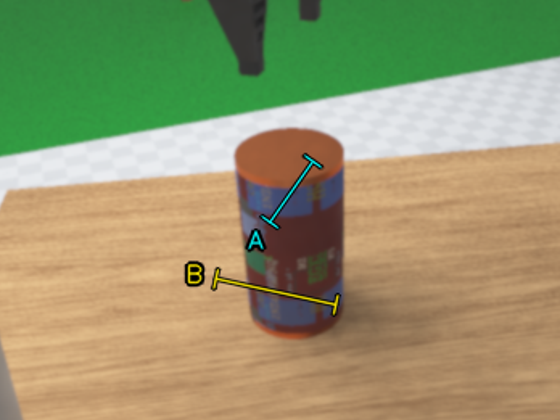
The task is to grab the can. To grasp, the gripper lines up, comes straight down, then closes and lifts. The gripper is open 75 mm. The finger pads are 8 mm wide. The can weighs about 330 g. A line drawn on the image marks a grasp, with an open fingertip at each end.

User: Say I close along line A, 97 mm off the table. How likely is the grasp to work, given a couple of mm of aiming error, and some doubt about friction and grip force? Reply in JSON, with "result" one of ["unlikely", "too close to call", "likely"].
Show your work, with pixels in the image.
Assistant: Open fingertips: [270, 222] and [312, 161]
Way in: clear.
The fingers overlap it by 25 mm from their tips.
Width at the pads: 65 mm
Once gripped, the pads press on it head-on.
Weight: about 330 g
Center of mass: [293, 236], 2 mm horizontally from the middle of where it's gripped
The pads can hold that.
Answer: {"result": "likely"}
